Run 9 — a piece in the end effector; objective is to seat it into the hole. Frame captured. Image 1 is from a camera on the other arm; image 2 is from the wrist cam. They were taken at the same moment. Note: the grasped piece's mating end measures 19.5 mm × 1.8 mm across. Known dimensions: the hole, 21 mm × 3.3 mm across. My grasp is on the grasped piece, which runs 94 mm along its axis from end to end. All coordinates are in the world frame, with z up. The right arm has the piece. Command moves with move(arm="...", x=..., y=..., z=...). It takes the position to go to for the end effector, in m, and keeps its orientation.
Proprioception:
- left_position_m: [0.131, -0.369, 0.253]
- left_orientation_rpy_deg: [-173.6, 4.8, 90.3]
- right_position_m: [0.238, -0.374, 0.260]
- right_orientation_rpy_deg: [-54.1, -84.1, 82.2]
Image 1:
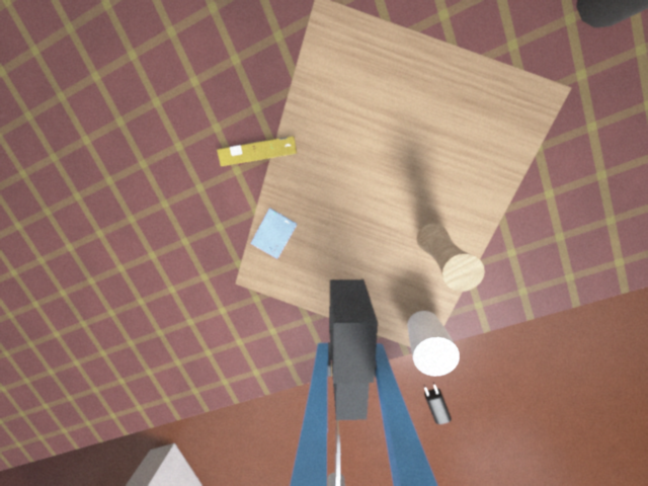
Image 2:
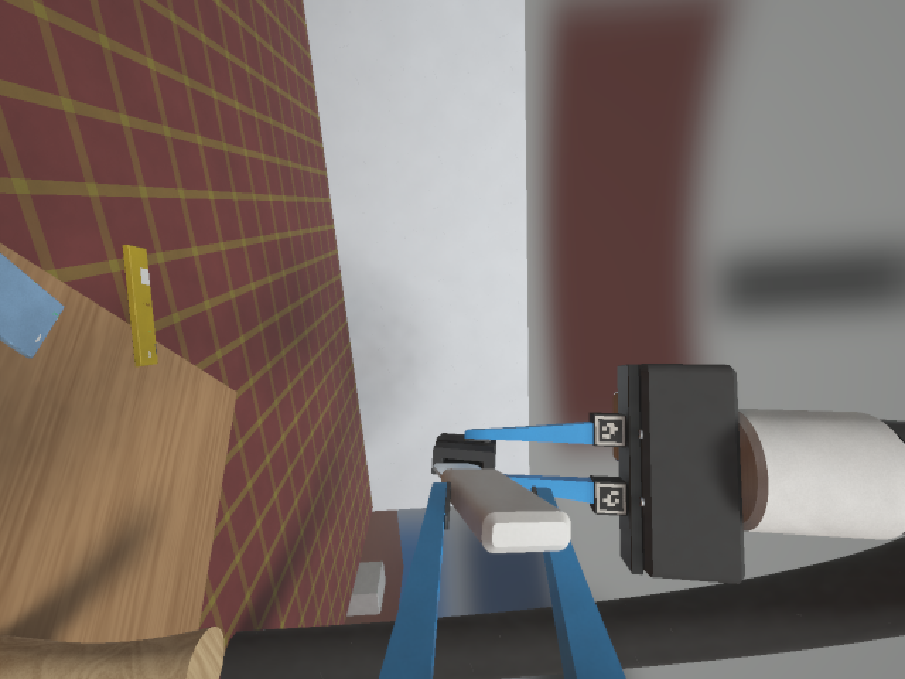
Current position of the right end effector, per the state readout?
[0.238, -0.374, 0.260]
